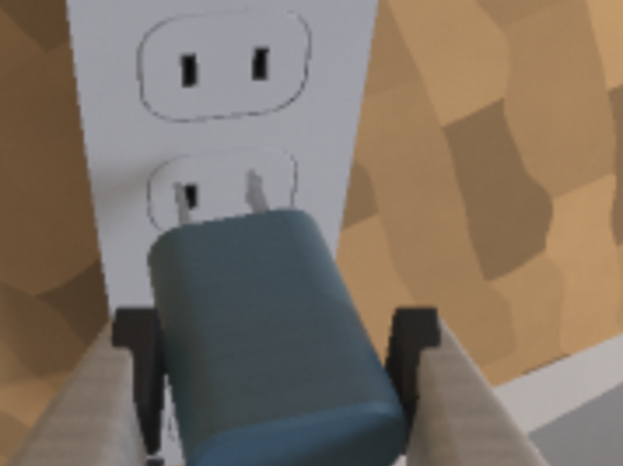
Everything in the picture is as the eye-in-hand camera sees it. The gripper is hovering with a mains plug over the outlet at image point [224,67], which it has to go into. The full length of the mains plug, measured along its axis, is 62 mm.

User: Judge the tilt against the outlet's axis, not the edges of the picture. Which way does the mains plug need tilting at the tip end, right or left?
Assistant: Right
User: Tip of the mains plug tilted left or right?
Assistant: Left
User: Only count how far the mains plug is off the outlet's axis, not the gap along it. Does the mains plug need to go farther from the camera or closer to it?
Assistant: Closer to the camera, by 13 mm.
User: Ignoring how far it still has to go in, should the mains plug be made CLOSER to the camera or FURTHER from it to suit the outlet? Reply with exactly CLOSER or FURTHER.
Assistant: CLOSER
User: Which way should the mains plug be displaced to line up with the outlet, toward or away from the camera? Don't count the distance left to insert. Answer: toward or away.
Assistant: toward
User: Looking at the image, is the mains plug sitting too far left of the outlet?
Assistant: Yes
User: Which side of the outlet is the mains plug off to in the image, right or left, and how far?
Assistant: Left, 6 mm
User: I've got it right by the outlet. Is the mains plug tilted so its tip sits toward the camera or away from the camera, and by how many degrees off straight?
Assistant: Tip away from the camera, 15°
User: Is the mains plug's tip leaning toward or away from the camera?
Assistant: It's leaning away from the camera.
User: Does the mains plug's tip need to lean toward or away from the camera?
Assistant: It needs to lean toward the camera.
